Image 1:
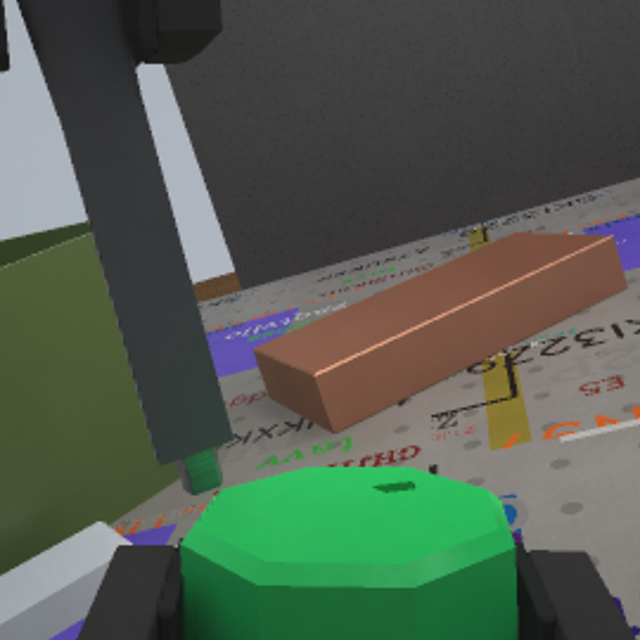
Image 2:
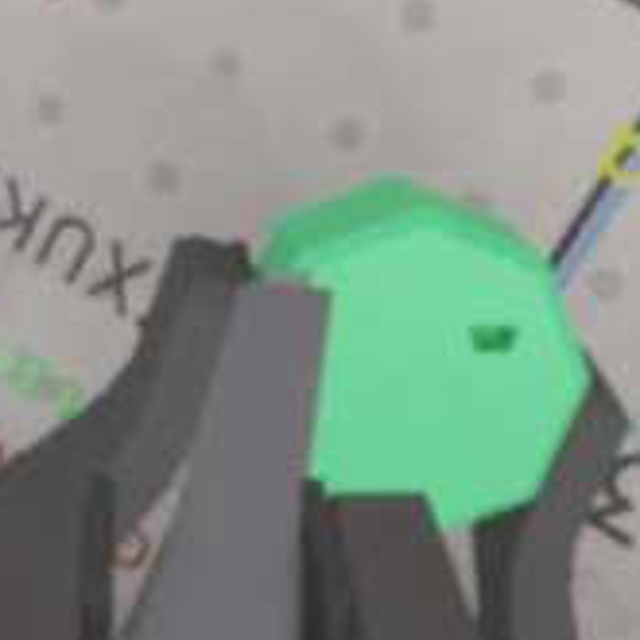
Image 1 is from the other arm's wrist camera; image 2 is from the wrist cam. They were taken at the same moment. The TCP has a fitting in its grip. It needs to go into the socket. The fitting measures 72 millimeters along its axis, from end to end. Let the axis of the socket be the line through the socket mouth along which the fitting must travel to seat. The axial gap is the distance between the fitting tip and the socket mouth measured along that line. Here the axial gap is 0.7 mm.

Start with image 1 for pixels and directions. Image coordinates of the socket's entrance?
x=396, y=487
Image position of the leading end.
x=205, y=487
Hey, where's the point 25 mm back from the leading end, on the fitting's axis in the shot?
x=149, y=285
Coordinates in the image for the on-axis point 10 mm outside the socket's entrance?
x=393, y=402
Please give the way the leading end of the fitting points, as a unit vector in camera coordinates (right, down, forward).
[0.23, 0.96, 0.16]
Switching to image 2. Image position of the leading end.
x=291, y=281
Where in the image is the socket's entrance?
x=493, y=339
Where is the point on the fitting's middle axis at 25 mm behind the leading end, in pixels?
x=267, y=390
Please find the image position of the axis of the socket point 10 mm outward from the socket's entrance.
x=523, y=375
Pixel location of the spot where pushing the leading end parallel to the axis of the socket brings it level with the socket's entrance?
x=290, y=278
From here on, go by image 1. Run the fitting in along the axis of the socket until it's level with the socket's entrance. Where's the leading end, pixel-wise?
x=205, y=493
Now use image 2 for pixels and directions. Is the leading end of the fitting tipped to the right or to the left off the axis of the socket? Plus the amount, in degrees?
13 deg right
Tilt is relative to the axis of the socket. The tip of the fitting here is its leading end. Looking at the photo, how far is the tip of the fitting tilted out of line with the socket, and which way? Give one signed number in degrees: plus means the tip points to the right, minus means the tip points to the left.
13°
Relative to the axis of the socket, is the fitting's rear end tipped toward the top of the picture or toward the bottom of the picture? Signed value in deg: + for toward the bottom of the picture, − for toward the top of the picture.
4
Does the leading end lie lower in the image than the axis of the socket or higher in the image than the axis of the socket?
higher
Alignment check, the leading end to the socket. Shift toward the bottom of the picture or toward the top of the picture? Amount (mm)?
6.6 mm down
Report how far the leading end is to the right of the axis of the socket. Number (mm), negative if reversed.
-21.4
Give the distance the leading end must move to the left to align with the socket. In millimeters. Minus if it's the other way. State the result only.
-21.4
